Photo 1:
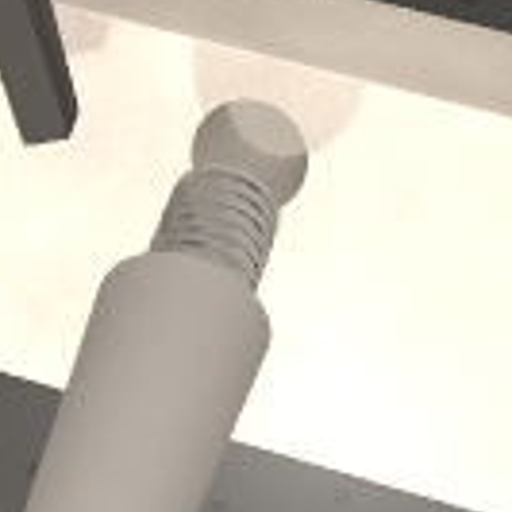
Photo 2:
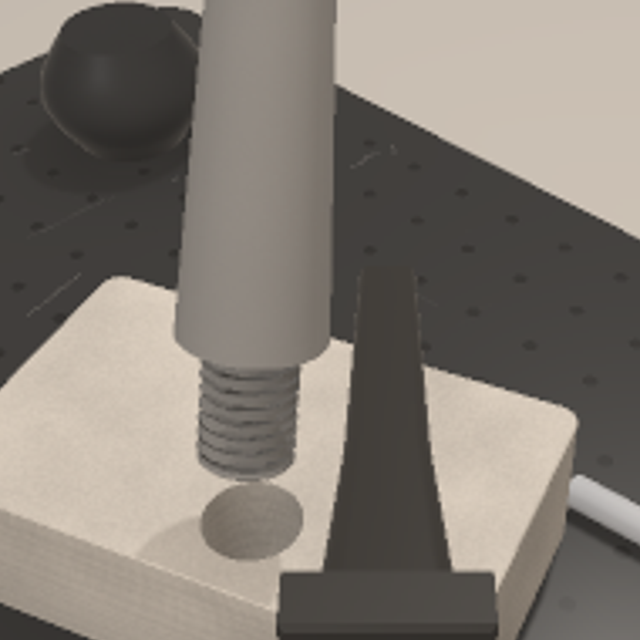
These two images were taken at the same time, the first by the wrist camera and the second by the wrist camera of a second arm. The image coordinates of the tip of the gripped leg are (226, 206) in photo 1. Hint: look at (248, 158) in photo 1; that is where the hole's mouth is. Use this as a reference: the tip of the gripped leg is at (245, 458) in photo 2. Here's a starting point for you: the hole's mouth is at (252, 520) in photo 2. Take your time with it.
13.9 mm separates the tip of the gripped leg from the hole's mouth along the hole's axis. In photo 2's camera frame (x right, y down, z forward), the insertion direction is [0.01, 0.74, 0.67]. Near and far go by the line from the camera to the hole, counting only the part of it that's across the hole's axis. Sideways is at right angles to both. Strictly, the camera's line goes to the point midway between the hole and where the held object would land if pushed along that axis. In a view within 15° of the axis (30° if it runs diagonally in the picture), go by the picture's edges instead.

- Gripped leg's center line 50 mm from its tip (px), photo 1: (119, 486)
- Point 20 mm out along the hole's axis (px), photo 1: (213, 218)
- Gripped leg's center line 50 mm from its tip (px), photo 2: (262, 155)
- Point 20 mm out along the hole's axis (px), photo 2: (242, 435)
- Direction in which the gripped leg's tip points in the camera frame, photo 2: [-0.09, 0.90, 0.42]
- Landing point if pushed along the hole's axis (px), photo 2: (252, 515)
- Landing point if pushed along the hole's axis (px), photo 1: (250, 165)
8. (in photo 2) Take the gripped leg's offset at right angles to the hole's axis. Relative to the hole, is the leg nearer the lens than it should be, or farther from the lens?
Farther
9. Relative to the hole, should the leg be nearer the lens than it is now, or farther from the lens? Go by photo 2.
Nearer
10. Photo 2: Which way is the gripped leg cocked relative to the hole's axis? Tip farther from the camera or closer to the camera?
Closer
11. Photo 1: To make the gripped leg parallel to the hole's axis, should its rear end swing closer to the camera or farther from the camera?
Closer
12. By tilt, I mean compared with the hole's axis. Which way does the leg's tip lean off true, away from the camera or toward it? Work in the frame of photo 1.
Toward
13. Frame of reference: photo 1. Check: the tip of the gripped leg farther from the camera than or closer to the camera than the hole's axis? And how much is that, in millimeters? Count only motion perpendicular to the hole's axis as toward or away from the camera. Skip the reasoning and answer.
Farther, 1 mm
